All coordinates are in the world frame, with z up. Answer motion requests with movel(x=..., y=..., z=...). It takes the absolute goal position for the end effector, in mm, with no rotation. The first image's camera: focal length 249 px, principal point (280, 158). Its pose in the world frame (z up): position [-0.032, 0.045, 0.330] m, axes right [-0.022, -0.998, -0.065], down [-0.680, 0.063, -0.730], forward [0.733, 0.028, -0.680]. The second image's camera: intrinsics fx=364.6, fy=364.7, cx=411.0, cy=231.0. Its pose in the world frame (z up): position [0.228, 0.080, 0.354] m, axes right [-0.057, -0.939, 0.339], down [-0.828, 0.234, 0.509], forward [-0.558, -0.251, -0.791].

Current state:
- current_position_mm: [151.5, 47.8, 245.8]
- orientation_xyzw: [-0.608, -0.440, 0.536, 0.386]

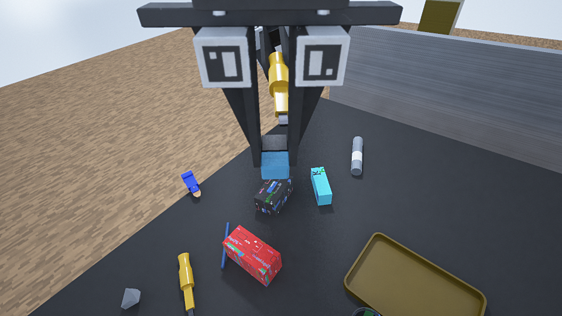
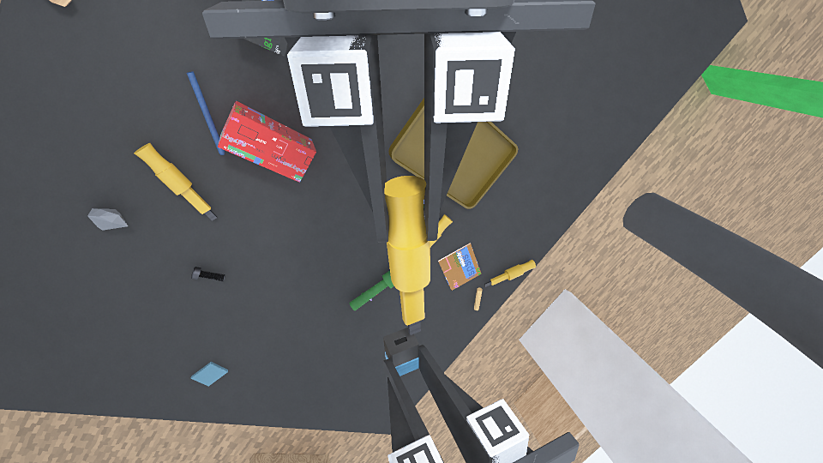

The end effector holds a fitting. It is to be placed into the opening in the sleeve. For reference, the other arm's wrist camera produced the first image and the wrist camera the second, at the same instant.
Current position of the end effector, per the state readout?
[151.5, 47.8, 245.8]
